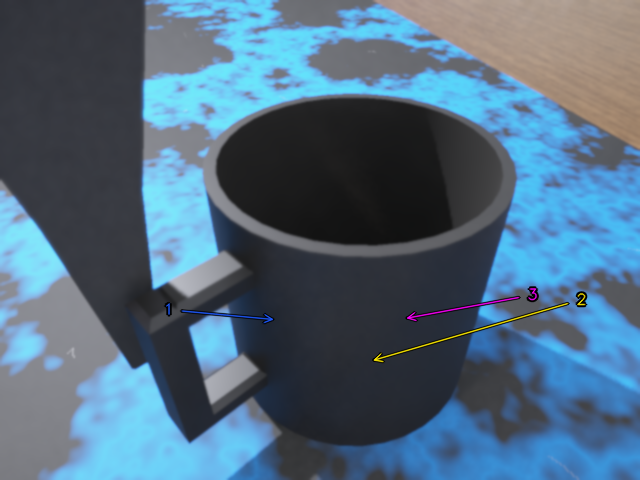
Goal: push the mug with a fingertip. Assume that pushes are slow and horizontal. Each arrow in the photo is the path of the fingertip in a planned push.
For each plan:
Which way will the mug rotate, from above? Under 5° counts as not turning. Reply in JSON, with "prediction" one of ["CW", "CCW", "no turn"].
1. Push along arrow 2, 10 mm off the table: {"prediction": "CW"}
